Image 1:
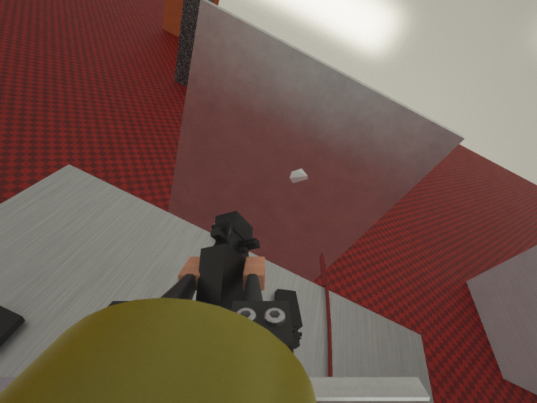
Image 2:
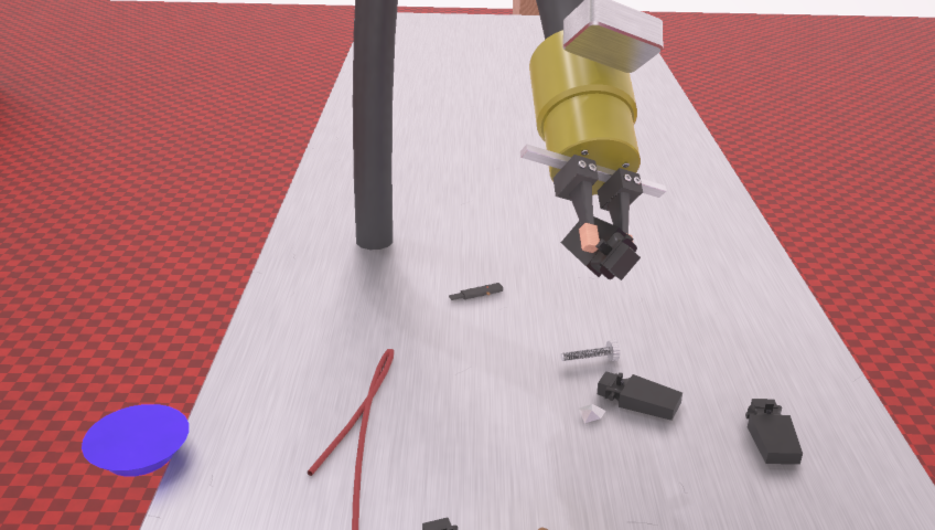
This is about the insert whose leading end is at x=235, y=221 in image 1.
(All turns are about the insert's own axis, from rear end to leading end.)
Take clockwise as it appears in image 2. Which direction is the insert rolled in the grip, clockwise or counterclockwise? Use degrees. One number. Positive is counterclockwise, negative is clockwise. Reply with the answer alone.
-24
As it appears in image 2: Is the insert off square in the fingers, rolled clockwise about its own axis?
yes
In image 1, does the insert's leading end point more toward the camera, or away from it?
away
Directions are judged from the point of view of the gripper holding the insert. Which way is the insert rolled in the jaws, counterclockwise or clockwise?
counterclockwise
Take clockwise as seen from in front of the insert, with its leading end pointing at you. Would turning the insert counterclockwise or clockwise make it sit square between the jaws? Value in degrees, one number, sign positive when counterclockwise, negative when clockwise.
+24
